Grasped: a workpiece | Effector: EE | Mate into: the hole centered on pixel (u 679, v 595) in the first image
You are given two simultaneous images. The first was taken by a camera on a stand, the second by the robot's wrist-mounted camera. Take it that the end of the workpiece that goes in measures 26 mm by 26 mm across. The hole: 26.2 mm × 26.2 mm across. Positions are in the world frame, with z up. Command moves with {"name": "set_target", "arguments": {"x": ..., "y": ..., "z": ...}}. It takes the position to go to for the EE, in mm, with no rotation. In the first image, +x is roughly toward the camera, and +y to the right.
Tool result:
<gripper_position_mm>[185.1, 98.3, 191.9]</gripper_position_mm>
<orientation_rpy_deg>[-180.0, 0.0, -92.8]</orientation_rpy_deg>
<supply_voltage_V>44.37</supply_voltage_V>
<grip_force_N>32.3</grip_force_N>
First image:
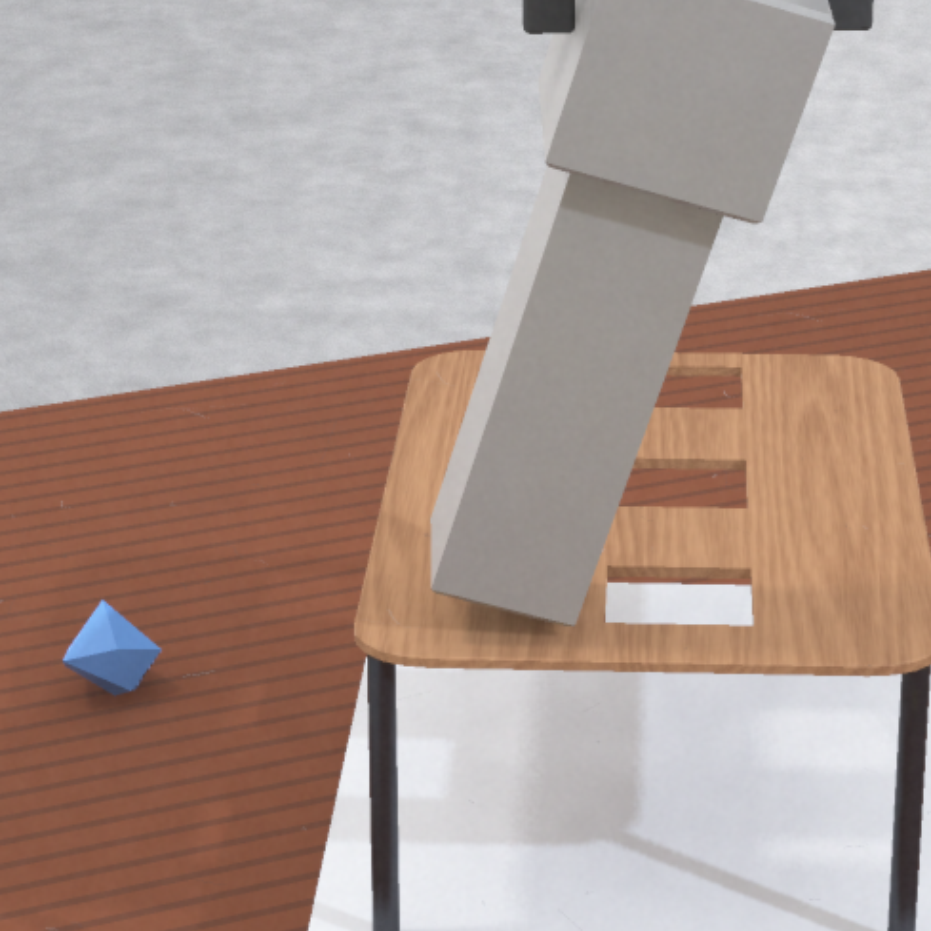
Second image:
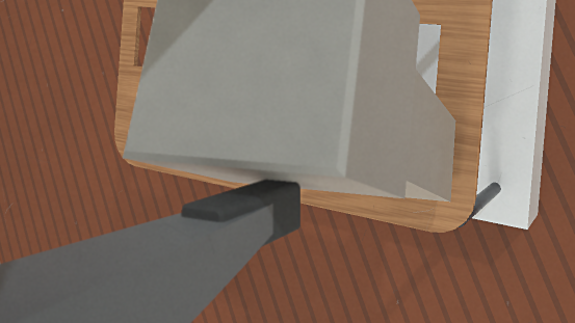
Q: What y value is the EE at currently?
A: 98.3

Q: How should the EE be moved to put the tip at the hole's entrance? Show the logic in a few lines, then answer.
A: Now at [185.1, 98.3, 191.9]
Move by [-5.6, 32.8, -7.1]
x: 185.1 - 5.6 = 179.5
y: 98.3 + 32.8 = 131.1
z: 191.9 - 7.1 = 184.8
Final answer: {"name": "set_target", "arguments": {"x": 179.5, "y": 131.1, "z": 184.8}}
